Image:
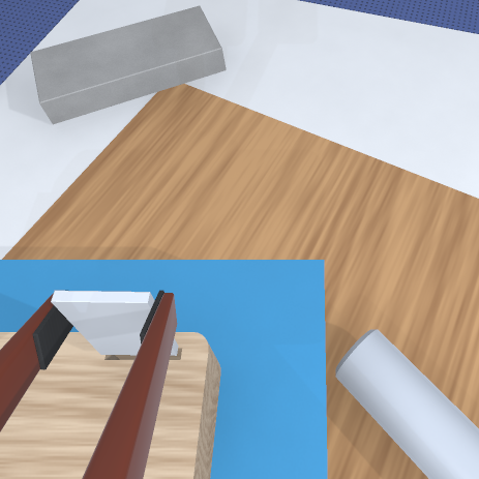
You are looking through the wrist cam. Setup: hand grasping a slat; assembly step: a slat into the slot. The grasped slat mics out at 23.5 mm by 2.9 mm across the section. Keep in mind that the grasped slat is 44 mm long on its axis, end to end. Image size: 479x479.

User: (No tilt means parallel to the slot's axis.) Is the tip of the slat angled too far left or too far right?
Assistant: Too far left
